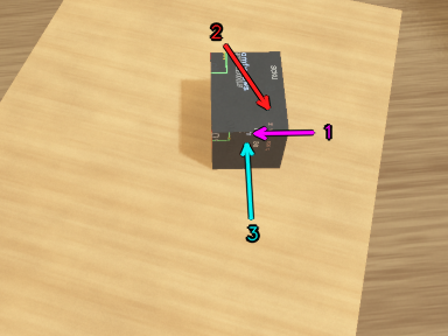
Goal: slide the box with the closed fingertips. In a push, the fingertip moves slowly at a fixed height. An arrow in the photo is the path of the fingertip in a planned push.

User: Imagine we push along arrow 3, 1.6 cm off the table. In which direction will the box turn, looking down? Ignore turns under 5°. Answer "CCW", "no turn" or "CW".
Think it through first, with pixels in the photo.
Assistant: The push goes from (251, 218) to (246, 144).
In the photo, it goes mostly up.
The center of mass is at (245, 111). Projected to the push's height, it's at (245, 117).
The push's line passes through the center of mass.
Pushing up, through the center of mass, slides it with almost no turn.
Answer: no turn
